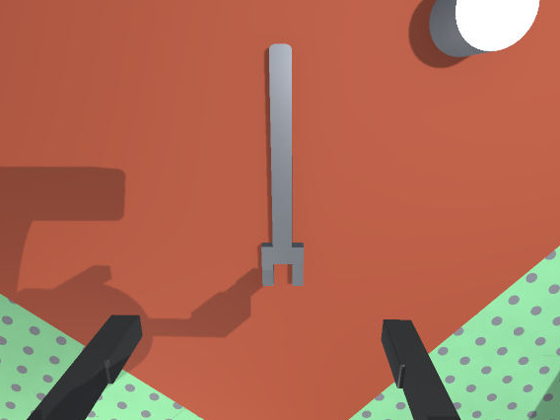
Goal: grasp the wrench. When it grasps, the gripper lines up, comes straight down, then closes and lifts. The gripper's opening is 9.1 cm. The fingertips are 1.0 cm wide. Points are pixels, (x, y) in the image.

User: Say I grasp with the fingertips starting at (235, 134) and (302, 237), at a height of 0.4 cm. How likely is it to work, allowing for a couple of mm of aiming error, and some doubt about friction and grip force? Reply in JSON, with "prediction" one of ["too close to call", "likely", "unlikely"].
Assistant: {"prediction": "too close to call"}
